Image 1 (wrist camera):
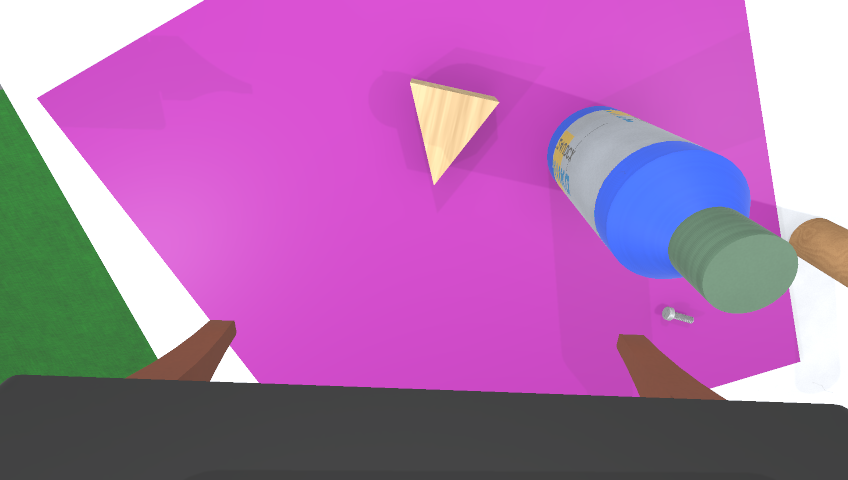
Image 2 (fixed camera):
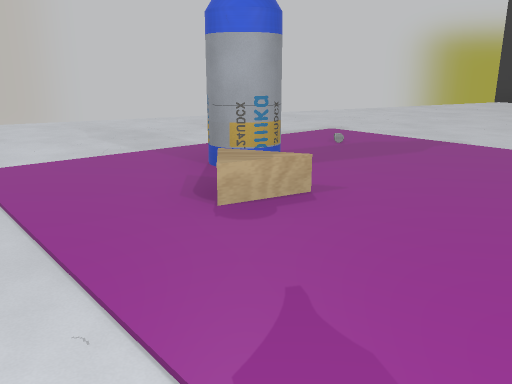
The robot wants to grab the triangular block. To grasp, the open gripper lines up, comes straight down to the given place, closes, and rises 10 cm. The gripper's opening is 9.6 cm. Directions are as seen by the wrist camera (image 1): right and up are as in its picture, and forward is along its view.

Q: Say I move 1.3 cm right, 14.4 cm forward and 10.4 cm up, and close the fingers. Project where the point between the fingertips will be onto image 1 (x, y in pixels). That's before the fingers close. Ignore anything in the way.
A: (447, 98)

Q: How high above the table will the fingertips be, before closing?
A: 1.3 cm

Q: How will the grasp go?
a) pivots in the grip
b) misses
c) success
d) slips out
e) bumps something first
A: c

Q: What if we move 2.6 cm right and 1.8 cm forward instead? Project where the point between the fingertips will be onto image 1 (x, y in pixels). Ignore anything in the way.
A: (514, 320)

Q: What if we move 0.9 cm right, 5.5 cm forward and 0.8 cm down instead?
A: (450, 325)

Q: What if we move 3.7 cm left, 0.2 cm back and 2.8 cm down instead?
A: (277, 446)

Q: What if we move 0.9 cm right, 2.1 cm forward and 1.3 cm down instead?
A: (456, 361)
